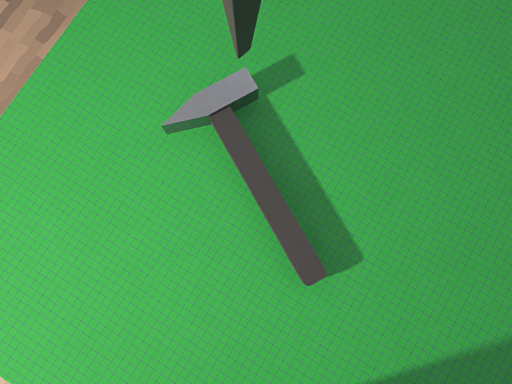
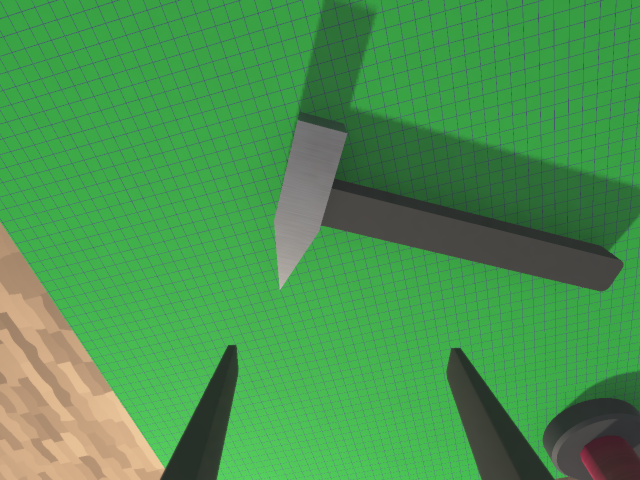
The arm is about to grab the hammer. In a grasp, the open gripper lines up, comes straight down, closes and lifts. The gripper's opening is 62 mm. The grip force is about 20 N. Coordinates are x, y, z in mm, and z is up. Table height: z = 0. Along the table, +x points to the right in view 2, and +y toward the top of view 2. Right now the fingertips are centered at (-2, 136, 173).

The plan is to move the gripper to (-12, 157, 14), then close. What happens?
It swings in the fingers, since they grip too far from its center of mass.

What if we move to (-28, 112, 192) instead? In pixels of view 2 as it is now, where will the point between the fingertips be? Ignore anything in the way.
(251, 472)

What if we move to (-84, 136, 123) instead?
(132, 271)

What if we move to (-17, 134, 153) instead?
(296, 319)

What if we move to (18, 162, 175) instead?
(422, 285)
